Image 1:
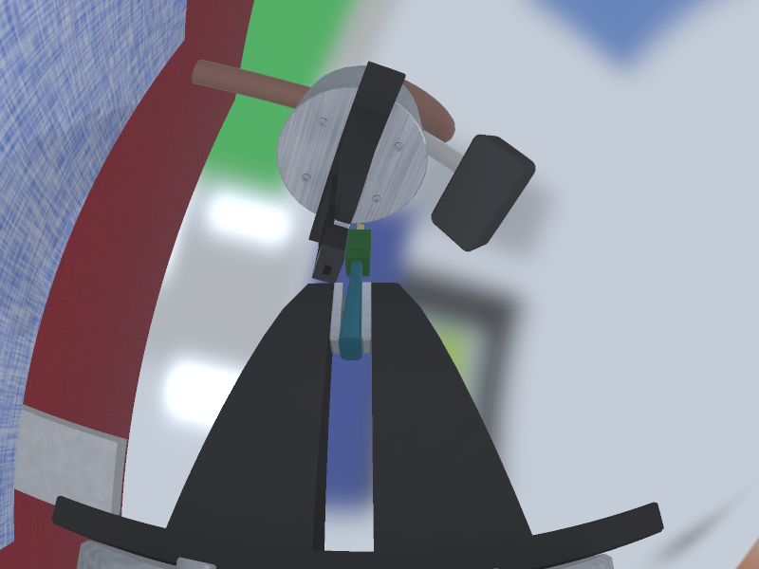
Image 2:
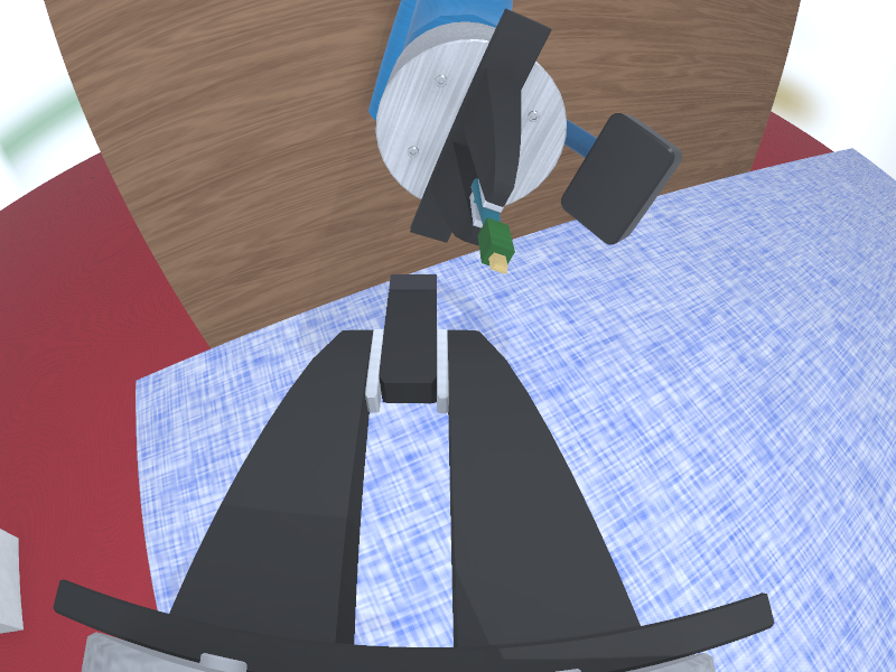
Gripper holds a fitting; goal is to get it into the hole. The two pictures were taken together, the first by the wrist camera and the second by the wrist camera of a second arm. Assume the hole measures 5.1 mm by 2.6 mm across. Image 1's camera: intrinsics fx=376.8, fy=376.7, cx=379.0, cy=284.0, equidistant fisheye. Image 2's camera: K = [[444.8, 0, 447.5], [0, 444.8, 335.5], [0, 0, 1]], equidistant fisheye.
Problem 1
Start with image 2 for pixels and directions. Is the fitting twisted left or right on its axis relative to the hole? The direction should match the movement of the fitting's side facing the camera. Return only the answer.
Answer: Right

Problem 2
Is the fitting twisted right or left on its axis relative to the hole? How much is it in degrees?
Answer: Right, 20 degrees

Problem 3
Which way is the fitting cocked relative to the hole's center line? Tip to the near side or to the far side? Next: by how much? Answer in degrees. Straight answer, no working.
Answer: 0 degrees

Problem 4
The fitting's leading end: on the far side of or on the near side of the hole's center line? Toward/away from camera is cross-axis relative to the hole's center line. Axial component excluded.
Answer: Near side
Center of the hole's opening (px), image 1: (327, 270)
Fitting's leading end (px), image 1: (361, 228)
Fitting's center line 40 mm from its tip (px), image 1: (351, 330)
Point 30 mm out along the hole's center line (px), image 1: (315, 339)
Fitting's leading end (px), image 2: (500, 269)
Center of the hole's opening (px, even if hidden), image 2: (414, 287)
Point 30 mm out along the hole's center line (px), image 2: (417, 225)
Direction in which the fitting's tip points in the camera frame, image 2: [0.02, 0.71, -0.70]
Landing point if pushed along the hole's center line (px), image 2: (500, 271)
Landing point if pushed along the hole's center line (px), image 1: (361, 226)
